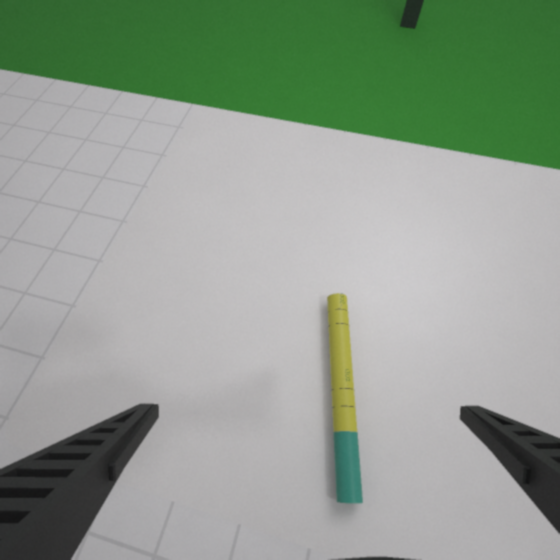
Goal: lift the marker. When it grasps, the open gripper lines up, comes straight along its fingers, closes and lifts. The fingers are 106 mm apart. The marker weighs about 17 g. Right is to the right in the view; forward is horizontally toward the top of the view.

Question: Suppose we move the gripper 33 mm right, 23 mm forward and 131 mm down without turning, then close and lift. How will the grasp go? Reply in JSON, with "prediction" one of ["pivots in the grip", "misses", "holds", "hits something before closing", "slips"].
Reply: {"prediction": "holds"}

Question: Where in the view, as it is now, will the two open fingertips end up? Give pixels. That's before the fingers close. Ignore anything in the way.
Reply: (267, 402) and (416, 403)

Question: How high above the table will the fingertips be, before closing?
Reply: 3 mm

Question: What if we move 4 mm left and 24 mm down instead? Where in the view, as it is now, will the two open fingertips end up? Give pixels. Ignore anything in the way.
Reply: (166, 418) and (422, 420)

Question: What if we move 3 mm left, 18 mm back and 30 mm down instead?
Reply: (167, 468) and (428, 470)

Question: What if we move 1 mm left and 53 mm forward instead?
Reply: (177, 278) and (427, 280)
